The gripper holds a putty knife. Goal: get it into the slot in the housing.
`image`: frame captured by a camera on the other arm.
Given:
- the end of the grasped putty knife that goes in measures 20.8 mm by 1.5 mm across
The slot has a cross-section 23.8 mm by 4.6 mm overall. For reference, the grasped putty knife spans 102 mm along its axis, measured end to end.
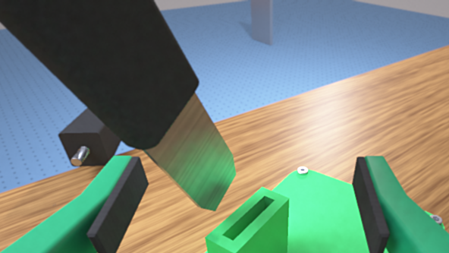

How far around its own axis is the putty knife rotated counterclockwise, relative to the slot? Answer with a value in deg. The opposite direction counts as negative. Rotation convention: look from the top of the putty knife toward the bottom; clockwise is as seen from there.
5
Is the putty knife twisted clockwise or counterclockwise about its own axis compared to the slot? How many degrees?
Counterclockwise, 5°
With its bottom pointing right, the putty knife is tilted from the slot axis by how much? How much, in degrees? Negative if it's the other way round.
17
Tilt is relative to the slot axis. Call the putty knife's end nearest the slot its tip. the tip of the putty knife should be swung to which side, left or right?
left
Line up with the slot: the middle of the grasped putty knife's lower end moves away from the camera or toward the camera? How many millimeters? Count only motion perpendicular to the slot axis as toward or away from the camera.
Toward, 6.6 mm
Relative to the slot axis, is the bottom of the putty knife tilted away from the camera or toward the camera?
Away
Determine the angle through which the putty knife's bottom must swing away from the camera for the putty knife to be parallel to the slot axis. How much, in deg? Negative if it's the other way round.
-19
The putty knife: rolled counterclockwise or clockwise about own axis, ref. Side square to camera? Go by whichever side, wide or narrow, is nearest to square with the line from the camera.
Counterclockwise
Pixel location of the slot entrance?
(250, 216)
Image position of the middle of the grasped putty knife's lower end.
(225, 192)
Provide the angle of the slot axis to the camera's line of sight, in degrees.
47°
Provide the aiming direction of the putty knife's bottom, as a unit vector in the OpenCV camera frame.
[0.23, 0.49, 0.84]
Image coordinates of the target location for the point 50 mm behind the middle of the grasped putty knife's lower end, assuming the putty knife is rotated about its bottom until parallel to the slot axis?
(206, 34)
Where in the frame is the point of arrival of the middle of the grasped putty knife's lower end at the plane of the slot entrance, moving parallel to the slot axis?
(226, 205)
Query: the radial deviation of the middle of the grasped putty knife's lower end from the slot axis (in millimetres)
10.2 mm
